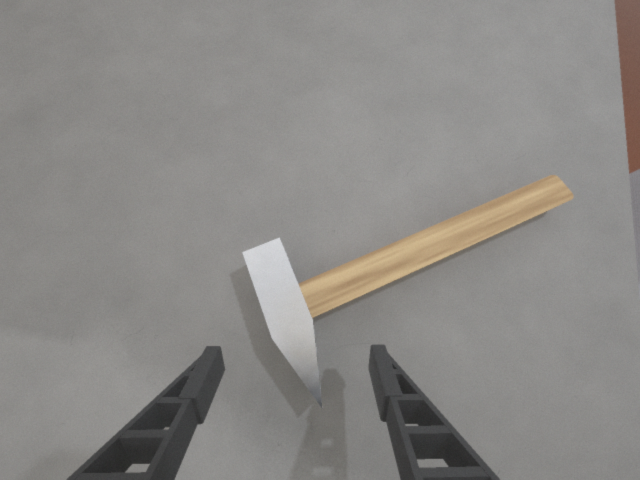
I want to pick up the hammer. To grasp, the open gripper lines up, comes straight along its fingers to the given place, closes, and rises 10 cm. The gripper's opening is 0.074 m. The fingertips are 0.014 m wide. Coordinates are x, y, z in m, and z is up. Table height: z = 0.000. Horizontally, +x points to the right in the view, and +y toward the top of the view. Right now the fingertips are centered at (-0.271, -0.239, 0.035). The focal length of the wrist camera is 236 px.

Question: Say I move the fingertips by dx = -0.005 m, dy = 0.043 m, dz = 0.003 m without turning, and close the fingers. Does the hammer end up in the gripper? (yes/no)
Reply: no

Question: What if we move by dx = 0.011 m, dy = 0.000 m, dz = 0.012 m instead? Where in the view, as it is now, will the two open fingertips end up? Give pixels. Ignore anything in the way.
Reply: (237, 362) and (398, 360)
